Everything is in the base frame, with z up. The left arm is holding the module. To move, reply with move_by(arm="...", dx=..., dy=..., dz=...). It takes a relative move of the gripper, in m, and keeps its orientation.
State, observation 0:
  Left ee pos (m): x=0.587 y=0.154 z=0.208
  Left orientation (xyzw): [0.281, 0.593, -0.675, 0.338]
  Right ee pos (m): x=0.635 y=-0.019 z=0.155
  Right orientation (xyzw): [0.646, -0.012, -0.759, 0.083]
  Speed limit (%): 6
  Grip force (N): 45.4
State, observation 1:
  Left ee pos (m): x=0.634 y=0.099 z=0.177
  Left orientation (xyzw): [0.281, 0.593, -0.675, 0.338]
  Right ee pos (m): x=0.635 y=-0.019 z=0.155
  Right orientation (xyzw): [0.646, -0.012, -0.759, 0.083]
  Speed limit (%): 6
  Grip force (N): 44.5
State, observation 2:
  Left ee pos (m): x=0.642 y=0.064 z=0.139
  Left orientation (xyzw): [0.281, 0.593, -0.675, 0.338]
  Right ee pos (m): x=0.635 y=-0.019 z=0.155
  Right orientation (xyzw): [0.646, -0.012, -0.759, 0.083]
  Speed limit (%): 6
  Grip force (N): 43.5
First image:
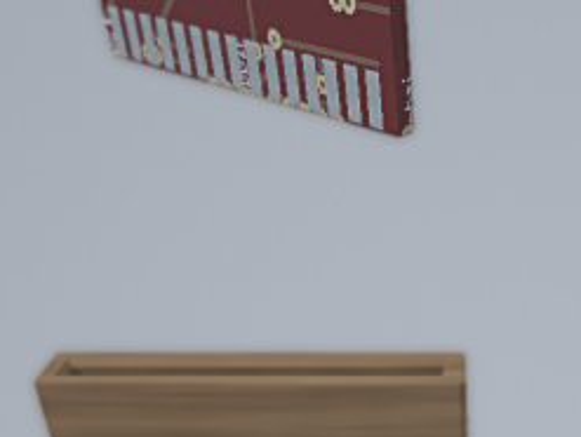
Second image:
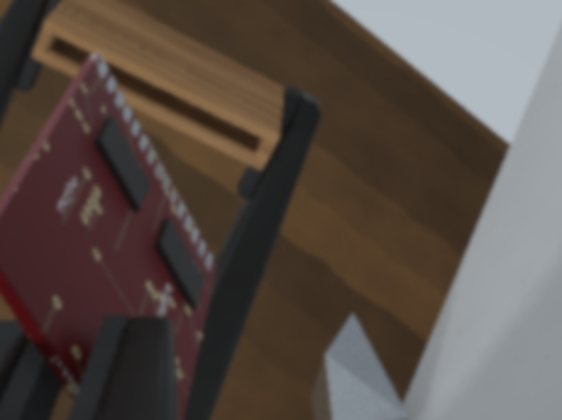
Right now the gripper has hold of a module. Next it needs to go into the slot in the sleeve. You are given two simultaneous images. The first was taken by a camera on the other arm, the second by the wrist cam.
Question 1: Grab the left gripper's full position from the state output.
x=0.642 y=0.064 z=0.139
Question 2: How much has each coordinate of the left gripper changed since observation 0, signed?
x=0.055 y=-0.090 z=-0.069
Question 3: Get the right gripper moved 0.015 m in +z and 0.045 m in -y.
move_by(arm="right", dx=0.000, dy=-0.045, dz=0.015)
